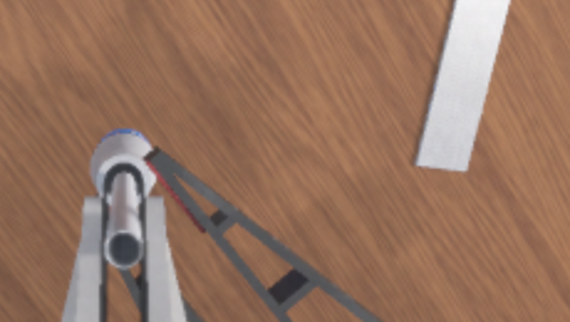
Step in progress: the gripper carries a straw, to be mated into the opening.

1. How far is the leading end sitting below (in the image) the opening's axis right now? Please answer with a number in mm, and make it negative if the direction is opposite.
0
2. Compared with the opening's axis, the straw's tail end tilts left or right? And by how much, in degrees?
0 degrees
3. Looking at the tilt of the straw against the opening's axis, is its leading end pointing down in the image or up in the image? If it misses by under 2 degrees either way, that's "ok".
ok
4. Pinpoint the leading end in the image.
[123, 182]
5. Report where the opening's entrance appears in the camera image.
[123, 181]
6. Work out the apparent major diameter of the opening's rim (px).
40 px
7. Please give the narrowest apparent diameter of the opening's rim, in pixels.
40 px
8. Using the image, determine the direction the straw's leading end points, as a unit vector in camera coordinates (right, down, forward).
[0.00, 0.06, 1.00]
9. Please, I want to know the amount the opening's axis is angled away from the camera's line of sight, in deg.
5 degrees
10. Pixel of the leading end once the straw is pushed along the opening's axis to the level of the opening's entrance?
[123, 181]
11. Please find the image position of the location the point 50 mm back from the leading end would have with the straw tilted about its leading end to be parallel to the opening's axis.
[123, 204]
